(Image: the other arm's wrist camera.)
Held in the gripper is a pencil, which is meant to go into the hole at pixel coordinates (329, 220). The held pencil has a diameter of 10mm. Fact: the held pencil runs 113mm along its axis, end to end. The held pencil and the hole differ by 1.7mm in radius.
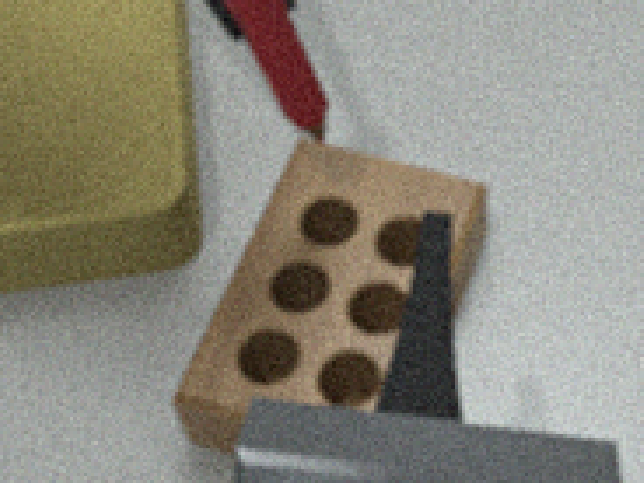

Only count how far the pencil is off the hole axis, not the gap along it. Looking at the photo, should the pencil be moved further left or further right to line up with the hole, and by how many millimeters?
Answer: Further left, 1 mm
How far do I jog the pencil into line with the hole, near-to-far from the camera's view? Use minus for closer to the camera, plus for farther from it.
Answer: -6 mm
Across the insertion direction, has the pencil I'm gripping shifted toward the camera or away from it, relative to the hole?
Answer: It has shifted away from the camera.
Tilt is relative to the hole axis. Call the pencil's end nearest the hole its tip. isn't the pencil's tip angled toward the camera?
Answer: no
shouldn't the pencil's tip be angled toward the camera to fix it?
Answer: yes
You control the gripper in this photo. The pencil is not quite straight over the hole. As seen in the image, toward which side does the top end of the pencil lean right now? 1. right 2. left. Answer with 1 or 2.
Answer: 2
